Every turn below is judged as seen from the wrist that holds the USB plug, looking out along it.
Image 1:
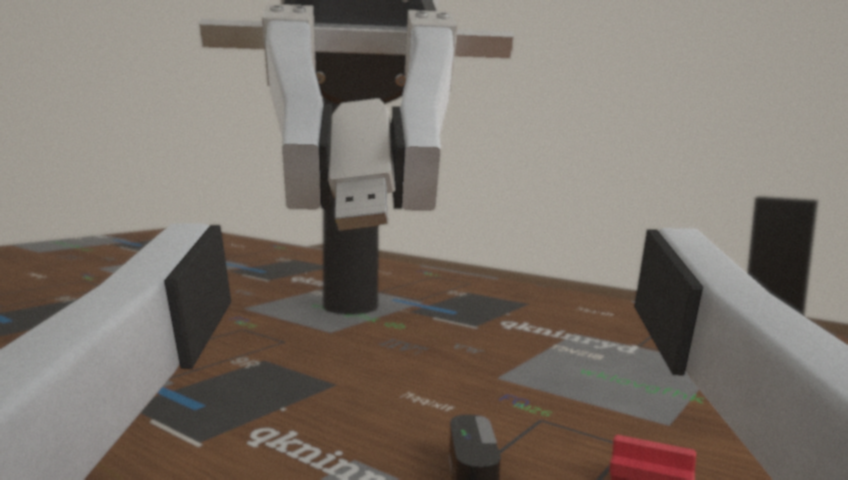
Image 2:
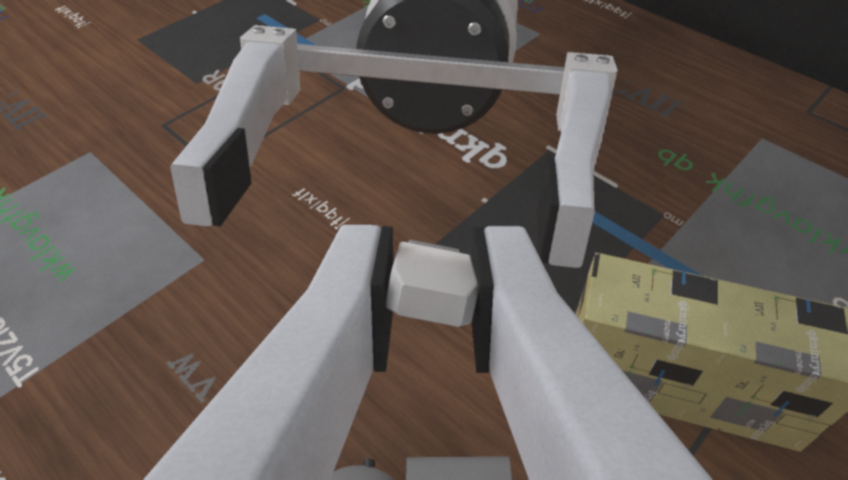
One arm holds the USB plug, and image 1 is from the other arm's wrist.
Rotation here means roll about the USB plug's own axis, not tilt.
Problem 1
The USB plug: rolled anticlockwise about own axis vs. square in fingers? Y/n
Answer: no

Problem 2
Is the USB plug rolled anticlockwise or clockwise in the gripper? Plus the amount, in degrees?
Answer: clockwise, 11 degrees
